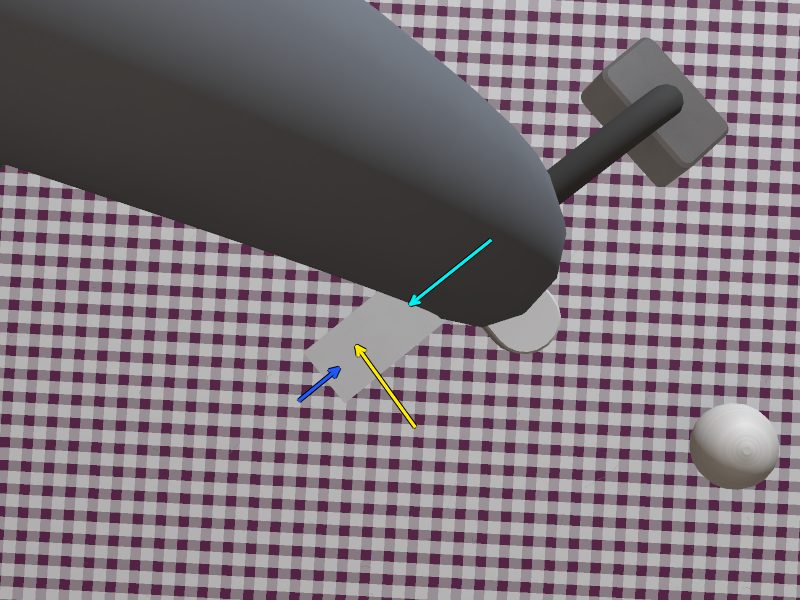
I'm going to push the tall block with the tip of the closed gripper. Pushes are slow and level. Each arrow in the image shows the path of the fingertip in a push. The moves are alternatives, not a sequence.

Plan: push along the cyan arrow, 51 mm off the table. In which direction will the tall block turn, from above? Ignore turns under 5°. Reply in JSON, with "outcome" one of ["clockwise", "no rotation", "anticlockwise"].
{"outcome": "no rotation"}

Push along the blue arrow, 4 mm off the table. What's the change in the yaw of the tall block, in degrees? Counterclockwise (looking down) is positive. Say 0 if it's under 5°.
0
